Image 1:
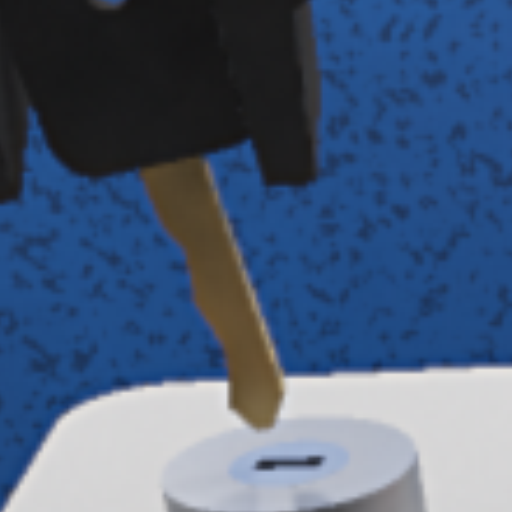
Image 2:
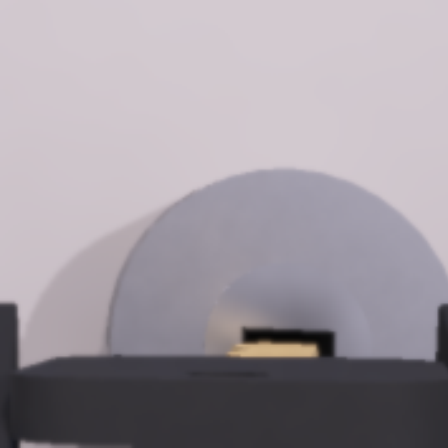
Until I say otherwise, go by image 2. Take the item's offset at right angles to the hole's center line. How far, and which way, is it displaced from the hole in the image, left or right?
1.5 mm left
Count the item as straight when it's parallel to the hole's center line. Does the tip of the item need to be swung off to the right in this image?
No.
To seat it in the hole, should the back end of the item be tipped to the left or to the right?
right
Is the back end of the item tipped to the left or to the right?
left
